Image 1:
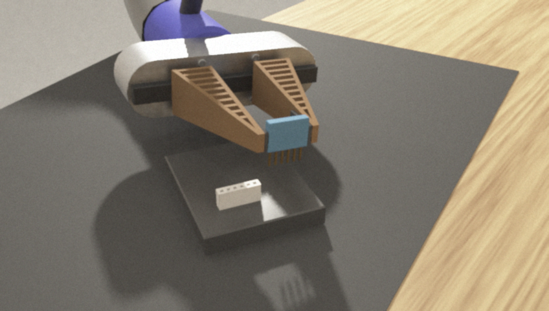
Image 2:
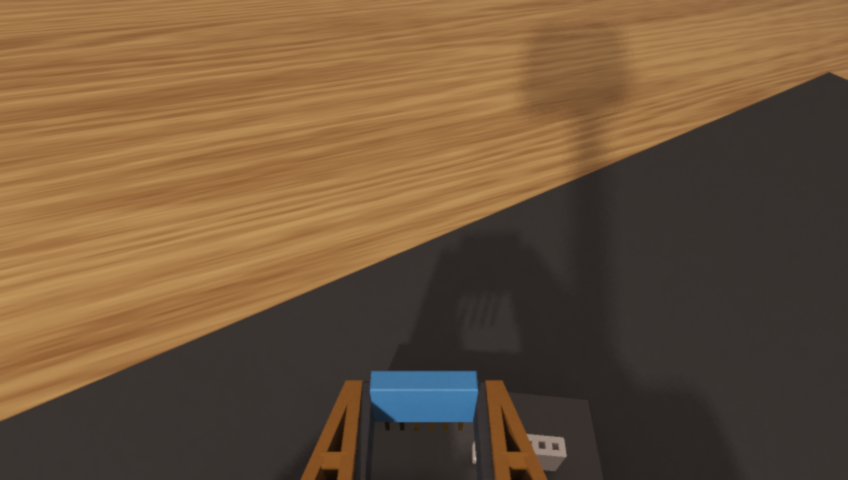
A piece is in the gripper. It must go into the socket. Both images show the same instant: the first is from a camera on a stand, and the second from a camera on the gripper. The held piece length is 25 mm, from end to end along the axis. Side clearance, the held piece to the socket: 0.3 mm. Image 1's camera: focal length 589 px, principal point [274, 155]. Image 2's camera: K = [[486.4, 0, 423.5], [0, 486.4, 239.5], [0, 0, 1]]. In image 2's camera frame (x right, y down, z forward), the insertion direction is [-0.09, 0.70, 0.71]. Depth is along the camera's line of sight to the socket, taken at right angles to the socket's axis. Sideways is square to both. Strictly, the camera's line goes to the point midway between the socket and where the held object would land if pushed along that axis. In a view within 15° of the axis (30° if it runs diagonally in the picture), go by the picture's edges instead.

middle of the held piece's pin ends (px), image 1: [284, 162]
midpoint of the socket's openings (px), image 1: [238, 186]
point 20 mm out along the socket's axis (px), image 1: [237, 153]
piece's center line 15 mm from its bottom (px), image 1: [286, 136]
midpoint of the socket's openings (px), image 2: [521, 443]
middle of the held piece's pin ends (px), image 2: [424, 428]
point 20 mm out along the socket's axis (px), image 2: [542, 407]
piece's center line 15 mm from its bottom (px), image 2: [424, 401]
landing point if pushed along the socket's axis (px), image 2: [421, 440]
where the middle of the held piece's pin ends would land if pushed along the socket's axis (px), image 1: [284, 174]

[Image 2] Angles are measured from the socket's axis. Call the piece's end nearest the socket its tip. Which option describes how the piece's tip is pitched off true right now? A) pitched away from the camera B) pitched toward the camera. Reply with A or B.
A

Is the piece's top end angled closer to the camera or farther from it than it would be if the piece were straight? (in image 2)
It's angled closer to the camera.

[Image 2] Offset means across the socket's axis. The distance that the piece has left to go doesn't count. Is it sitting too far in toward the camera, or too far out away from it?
Too far in toward the camera

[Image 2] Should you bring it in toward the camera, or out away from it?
Out away from it

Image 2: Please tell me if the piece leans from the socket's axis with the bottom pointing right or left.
right

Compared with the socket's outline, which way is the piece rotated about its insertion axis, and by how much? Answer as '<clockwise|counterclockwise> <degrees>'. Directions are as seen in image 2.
counterclockwise 3
